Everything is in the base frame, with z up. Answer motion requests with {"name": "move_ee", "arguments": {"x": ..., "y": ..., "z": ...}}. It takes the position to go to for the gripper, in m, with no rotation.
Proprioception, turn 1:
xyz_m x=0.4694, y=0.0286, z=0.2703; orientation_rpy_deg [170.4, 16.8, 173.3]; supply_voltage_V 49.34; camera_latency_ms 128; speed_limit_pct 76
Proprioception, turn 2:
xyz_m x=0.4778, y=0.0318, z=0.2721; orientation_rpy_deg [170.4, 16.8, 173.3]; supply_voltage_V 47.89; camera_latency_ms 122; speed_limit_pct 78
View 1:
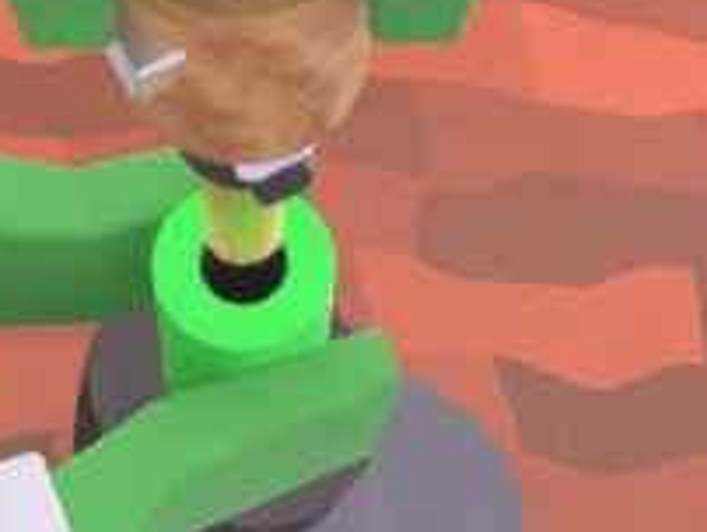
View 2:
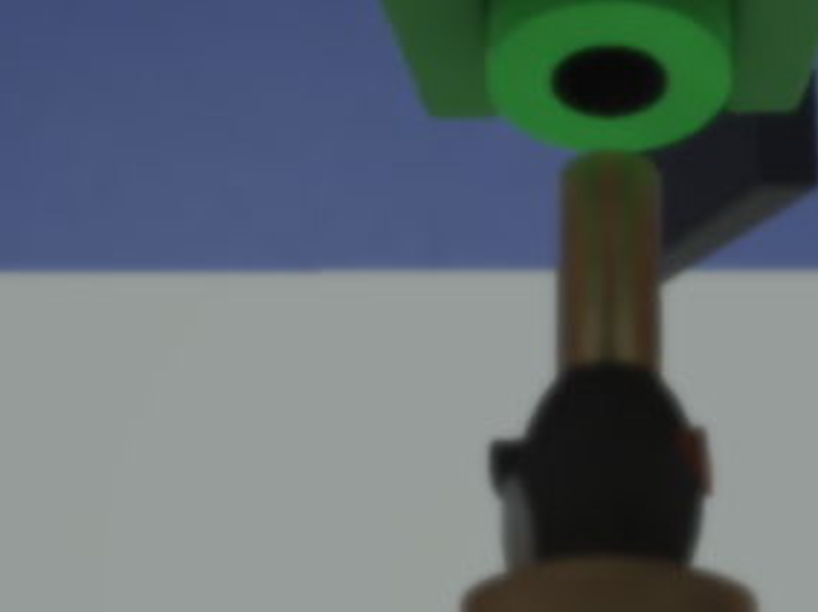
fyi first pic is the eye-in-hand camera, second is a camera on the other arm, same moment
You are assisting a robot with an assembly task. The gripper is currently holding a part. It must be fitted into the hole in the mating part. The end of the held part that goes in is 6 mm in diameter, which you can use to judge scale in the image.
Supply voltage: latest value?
47.89 V
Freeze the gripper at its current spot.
{"name": "move_ee", "arguments": {"x": 0.4778, "y": 0.0318, "z": 0.2721}}
